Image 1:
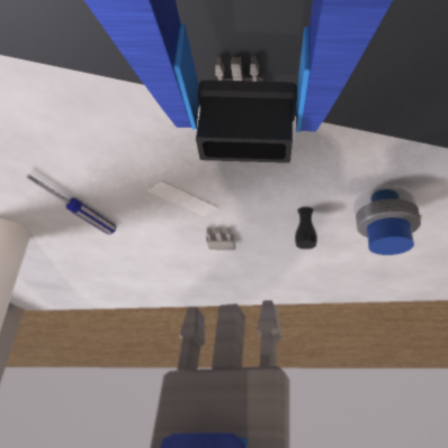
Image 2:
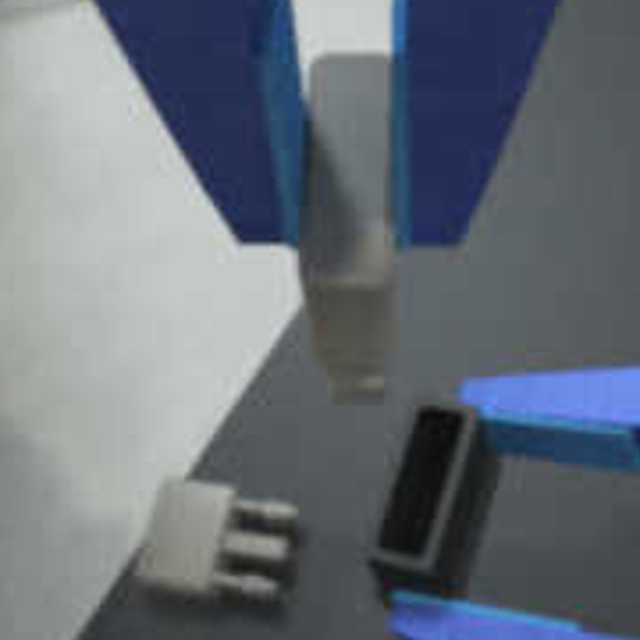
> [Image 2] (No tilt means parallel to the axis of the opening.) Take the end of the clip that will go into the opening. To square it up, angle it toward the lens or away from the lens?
Toward the lens

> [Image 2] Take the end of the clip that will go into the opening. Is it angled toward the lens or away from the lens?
Away from the lens

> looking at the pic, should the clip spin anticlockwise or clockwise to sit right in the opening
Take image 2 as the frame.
clockwise

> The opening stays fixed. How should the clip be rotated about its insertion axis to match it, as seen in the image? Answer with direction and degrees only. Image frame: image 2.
clockwise 15 degrees

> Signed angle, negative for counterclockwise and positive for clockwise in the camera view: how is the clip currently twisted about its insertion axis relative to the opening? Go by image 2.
-15°

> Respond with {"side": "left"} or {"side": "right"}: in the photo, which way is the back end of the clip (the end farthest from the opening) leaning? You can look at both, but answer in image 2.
{"side": "right"}

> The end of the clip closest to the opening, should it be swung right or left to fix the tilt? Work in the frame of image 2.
It should be swung right.
